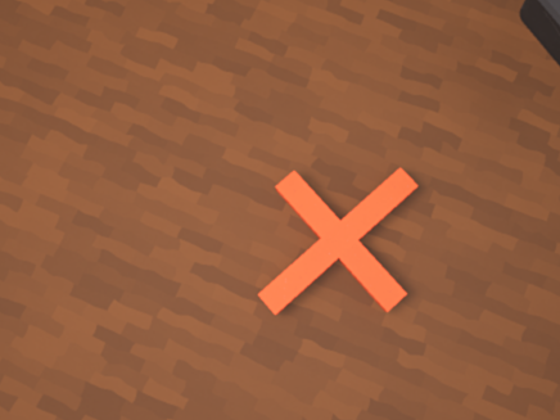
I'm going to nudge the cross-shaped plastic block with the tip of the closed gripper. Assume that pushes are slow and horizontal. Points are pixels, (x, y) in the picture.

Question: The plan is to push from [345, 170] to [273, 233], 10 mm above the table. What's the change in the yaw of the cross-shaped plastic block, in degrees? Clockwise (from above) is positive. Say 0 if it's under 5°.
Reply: -35
